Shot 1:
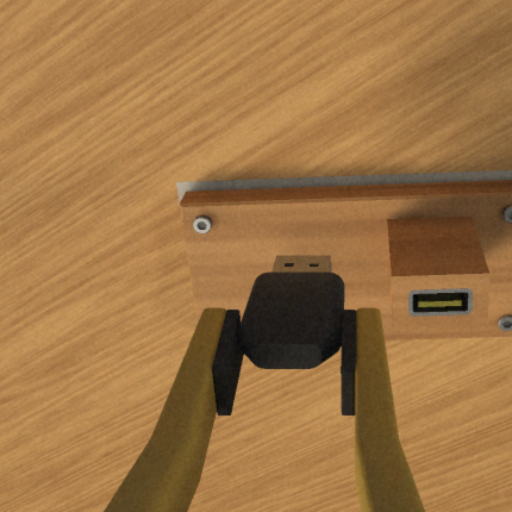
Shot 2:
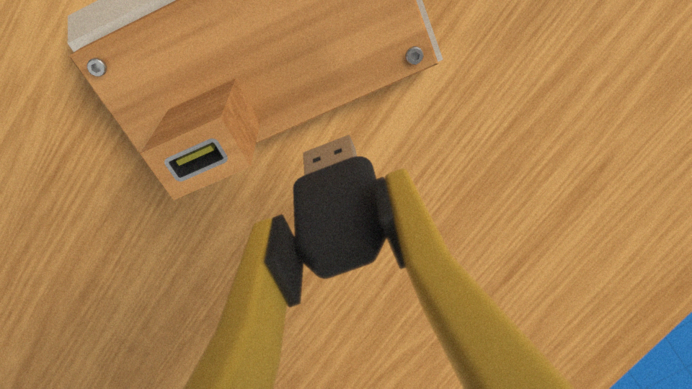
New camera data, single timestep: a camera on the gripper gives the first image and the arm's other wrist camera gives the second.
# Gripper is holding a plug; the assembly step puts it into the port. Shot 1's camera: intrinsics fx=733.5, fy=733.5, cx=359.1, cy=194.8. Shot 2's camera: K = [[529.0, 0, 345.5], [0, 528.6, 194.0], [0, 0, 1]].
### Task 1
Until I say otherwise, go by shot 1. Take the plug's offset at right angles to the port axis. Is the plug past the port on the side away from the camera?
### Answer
No

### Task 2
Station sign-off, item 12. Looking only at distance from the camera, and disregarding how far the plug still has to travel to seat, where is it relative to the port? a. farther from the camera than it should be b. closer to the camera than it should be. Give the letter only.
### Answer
b

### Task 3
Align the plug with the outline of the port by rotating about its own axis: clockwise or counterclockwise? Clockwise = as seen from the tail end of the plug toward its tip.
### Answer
Counterclockwise

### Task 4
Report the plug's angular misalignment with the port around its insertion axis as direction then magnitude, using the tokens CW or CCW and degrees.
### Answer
CW 2.2

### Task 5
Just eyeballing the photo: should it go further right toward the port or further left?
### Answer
It should go further right.

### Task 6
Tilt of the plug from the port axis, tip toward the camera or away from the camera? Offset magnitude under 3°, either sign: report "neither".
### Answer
Away
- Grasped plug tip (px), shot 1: [303, 264]
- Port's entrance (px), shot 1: [440, 302]
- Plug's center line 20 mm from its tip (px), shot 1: [296, 305]
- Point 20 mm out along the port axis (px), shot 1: [450, 356]
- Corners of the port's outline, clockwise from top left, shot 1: [412, 293], [468, 292], [467, 310], [412, 312]
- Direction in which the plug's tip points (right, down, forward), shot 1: [0.00, -0.30, 0.95]
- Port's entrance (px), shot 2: [196, 160]
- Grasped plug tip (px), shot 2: [329, 150]
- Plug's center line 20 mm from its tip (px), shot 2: [336, 199]
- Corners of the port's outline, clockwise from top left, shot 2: [167, 161], [213, 141], [224, 158], [179, 178]
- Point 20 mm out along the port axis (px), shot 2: [178, 203]
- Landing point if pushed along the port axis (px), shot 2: [329, 149]
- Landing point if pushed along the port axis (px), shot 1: [304, 263]

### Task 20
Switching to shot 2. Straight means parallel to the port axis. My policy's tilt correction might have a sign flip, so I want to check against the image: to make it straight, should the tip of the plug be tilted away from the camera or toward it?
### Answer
The tip should be tilted away from the camera.

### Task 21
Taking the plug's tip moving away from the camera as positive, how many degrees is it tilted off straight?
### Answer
-5.0°
